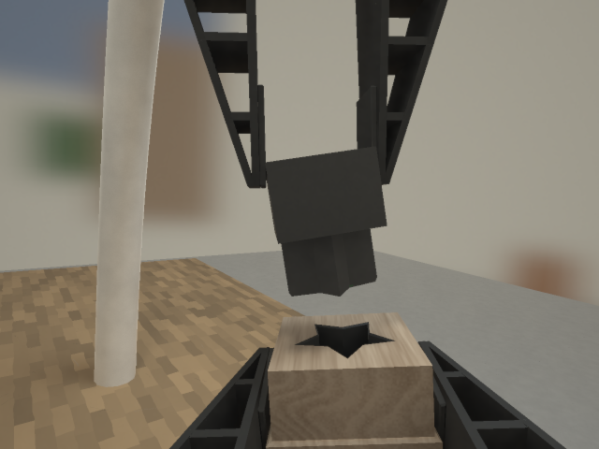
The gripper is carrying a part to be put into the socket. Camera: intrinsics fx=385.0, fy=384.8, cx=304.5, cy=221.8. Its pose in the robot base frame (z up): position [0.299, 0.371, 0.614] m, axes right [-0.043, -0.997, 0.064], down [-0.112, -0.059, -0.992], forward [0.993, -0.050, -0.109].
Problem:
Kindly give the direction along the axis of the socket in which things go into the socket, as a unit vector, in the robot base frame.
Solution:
[-0.04, -0.12, -0.99]
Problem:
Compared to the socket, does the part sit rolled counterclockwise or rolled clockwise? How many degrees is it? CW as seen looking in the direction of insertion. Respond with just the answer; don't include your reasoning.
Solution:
counterclockwise, 8 degrees
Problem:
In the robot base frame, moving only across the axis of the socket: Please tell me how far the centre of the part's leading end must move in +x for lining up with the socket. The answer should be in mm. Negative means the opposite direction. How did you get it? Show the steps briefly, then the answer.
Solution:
Move right ≈ 3.1 mm, along [-0.11, -0.99, 0.12]
Move away from the camera ≈ -1.3 mm, along [0.99, -0.11, -0.03]
x: 3.1 × -0.11 + -1.3 × 0.99 = -1.6 mm
Final answer: -1.6
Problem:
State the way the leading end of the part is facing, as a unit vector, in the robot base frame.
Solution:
[-0.05, -0.21, -0.98]
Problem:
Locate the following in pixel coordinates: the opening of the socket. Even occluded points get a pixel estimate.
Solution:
[343, 336]
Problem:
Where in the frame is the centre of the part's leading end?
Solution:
[331, 285]
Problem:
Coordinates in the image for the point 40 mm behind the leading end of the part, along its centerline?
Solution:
[312, 161]
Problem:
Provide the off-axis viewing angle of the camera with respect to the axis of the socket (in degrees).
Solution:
69 degrees
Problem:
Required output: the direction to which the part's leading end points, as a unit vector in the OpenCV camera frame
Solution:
[0.15, 0.99, 0.07]
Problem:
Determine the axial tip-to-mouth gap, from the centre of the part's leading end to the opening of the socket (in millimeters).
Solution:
16.4 mm
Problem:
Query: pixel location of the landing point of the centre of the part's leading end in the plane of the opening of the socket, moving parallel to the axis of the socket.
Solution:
[334, 335]
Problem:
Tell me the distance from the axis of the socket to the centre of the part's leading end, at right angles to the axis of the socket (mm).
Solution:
3.4 mm
